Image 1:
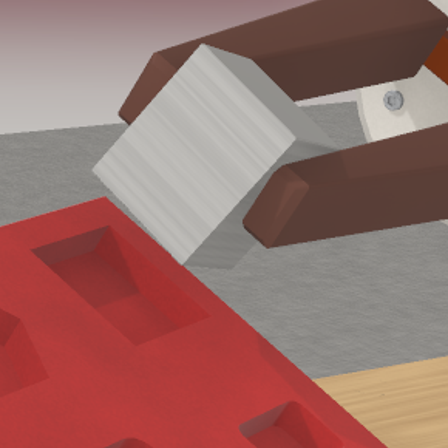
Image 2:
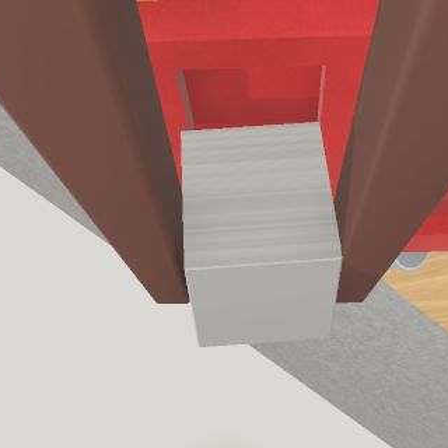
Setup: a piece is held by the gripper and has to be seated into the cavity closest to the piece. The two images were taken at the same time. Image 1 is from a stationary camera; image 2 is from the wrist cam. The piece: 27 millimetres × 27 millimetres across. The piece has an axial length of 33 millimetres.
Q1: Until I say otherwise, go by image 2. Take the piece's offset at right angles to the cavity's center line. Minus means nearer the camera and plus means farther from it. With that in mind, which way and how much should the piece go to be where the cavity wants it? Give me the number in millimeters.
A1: +1.2 mm
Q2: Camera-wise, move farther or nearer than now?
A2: Farther
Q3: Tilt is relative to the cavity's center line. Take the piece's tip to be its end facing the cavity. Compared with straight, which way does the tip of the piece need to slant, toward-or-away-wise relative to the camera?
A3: Toward the camera
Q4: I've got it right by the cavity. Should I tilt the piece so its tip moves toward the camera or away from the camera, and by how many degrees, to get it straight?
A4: Tip toward the camera, 15°
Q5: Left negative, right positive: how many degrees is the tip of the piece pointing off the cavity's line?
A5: -4°
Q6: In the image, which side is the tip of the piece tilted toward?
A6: Left
